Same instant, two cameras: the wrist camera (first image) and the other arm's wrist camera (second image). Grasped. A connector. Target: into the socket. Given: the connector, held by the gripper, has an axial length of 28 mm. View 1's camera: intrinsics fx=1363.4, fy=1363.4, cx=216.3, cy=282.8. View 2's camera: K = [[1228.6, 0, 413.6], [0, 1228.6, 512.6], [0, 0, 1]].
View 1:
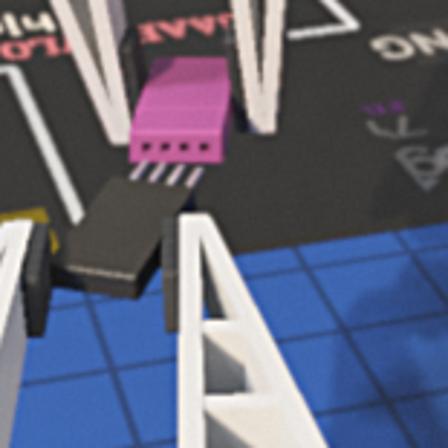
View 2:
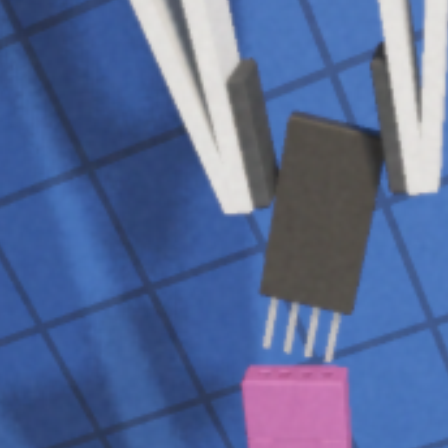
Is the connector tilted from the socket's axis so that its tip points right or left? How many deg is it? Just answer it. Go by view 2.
Left, 13.8 degrees

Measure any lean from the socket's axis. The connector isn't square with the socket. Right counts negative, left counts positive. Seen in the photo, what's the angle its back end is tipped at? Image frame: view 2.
-13.8°

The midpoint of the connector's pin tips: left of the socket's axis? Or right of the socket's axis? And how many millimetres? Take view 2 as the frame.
Right, 0.5 mm

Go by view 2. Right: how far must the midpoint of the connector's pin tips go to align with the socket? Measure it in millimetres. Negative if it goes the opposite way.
-0.5

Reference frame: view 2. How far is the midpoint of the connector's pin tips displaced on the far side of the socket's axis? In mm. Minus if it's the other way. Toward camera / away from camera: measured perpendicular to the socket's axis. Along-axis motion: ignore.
+1.7
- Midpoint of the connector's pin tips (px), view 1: (173, 166)
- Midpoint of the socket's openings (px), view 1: (175, 148)
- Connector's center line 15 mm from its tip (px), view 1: (131, 225)
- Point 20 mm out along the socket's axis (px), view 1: (155, 218)
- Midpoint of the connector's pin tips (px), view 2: (297, 353)
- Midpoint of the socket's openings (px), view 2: (294, 373)
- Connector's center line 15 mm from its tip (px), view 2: (319, 235)
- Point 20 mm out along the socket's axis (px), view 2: (281, 213)
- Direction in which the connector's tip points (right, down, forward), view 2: [-0.21, 0.85, 0.48]
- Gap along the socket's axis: 1.8 mm
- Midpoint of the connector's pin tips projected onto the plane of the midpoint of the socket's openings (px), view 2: (298, 366)
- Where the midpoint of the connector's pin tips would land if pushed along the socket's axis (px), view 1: (174, 160)
